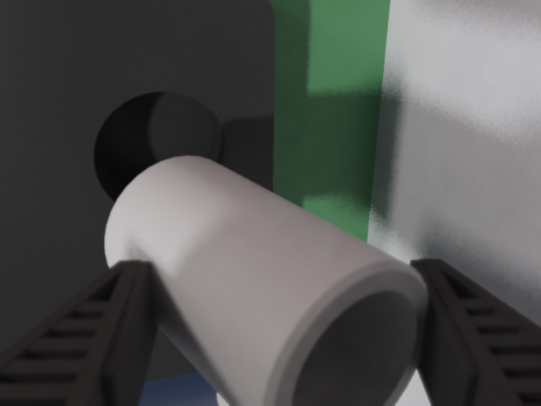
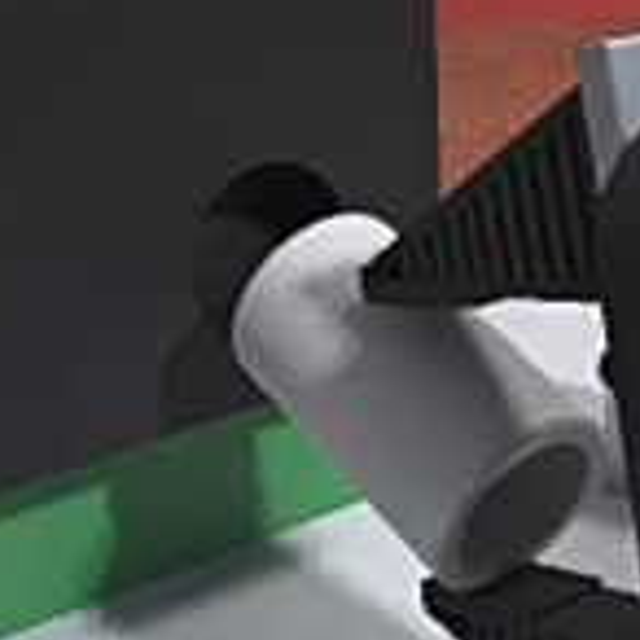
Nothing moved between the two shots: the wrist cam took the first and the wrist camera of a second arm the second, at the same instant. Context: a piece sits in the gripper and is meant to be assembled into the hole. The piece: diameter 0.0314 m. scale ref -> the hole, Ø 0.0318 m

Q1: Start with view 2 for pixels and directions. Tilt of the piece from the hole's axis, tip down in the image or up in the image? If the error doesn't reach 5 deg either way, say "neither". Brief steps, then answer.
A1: Tip at (317, 299)
50 mm back along its center line: (519, 503)
If it were straight, that would be at (532, 402)
The difference has a component of 100.1 px down in the image
At about 7.29 px/mm, that's 100.1 / 7.29 = 13.7 mm
Its tail end leans asin(13.7 / 50) = 16° that way, so its tip points up in the image
=> up
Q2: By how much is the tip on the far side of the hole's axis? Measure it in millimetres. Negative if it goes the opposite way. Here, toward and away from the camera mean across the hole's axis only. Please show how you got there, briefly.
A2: View 2: tip at (317, 299), hole at (270, 252)
View 1: tip at (179, 229), hole at (163, 158)
Let g be the gap along the axis, d the offset away from view 2's camera, and s the offset downward in view 2
s ≈ 3.7 mm
In view 2 it looks 9.7 mm out along the axis: 0.6 g + 0.8 d - 0.01 s = 9.7
In view 1 it looks 14.7 mm out along the axis: 0.35 g - 0.61 d + 0.71 s = 14.7
Solving: g = 24.1 mm, d = -5.9 mm
=> -5.9
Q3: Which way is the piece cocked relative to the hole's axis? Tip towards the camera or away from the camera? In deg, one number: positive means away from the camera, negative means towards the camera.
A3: -12
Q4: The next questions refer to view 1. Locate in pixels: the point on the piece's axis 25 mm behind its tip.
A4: (249, 284)
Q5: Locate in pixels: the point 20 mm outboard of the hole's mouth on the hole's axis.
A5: (175, 190)
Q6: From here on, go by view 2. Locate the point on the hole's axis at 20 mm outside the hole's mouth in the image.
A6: (339, 283)
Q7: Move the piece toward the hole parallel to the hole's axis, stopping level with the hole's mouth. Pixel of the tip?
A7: (234, 261)
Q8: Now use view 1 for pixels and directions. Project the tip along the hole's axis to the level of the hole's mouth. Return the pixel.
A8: (164, 185)
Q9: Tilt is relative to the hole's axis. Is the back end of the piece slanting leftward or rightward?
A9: It slants rightward.
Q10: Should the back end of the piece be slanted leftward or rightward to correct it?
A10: It should be slanted leftward.
